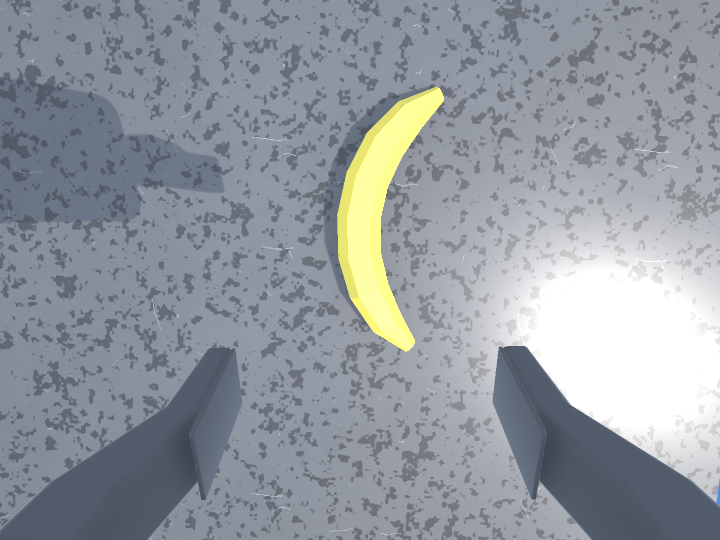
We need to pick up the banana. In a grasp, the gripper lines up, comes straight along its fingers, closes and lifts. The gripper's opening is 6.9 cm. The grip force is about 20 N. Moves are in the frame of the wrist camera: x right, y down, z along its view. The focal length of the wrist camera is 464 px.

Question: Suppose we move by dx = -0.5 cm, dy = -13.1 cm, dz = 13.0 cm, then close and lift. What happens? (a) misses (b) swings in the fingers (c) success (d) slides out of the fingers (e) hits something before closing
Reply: a
